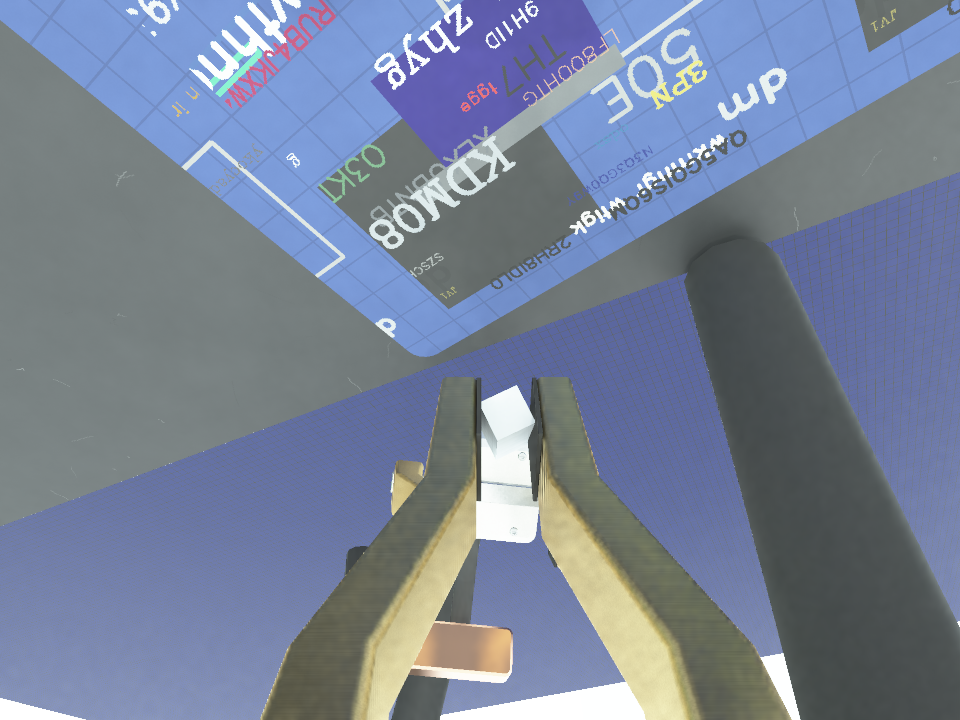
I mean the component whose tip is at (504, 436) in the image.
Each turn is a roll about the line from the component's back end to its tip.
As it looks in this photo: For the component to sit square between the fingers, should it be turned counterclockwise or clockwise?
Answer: clockwise
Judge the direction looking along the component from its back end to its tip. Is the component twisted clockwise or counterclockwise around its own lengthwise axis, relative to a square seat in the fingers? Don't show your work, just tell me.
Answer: counterclockwise
